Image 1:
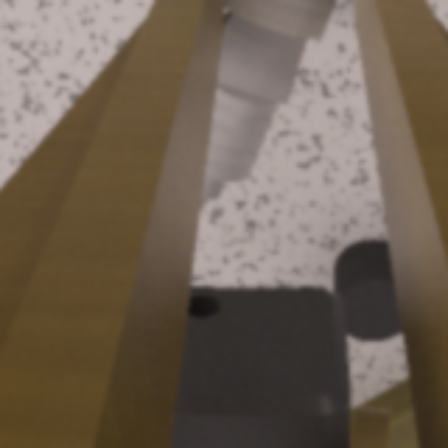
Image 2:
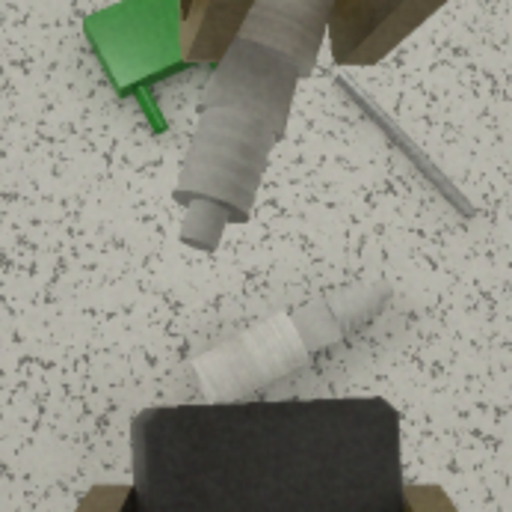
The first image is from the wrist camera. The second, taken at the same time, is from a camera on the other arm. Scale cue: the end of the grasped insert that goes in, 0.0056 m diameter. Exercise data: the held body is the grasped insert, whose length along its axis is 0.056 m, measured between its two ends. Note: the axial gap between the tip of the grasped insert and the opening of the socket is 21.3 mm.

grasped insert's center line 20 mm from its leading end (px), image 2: (243, 111)
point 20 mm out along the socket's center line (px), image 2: (190, 254)
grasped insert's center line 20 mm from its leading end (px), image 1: (249, 72)
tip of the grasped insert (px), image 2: (197, 244)
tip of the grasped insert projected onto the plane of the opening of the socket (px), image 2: (203, 405)
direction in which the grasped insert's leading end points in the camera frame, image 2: [-0.30, 0.94, -0.17]
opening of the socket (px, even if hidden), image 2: (196, 406)
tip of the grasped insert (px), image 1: (201, 189)
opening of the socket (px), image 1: (201, 306)
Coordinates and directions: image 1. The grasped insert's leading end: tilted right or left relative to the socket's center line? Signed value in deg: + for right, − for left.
-21
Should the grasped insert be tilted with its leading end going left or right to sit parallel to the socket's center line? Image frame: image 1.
right
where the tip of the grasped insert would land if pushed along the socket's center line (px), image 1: (208, 304)
